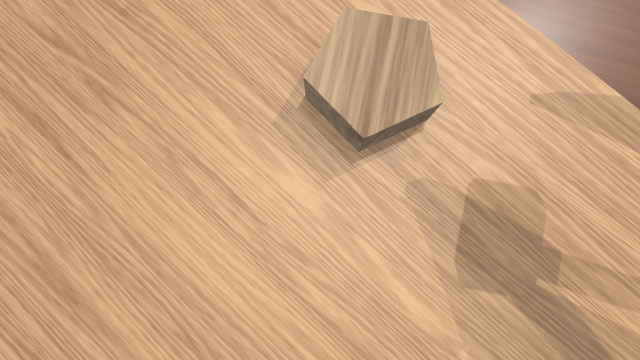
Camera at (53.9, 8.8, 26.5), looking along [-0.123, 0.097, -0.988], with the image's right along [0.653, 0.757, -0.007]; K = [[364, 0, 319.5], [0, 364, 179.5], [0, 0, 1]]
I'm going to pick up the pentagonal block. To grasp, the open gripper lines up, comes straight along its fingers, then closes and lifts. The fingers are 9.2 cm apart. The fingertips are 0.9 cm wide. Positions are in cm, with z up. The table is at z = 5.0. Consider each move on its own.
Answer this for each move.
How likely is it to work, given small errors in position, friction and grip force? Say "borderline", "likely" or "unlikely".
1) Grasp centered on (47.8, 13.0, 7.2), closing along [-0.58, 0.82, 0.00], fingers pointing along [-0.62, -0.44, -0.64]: unlikely
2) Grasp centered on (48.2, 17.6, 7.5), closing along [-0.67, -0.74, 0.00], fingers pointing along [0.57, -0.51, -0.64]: likely
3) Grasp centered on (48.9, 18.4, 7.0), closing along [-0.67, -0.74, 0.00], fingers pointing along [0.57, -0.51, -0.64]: likely
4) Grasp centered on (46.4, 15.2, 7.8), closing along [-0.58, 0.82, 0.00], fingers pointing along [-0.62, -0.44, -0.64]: unlikely
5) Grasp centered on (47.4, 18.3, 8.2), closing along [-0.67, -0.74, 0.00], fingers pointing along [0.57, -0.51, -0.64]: borderline
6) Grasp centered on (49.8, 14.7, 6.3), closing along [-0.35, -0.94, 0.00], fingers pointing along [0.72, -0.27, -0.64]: unlikely
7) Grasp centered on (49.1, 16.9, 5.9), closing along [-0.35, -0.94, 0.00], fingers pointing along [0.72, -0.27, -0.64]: likely
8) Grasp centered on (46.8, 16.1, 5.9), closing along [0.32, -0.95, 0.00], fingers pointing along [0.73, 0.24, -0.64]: likely
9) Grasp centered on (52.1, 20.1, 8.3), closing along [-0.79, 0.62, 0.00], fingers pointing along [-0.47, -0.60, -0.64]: unlikely
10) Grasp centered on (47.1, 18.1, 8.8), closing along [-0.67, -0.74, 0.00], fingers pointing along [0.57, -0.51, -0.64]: unlikely
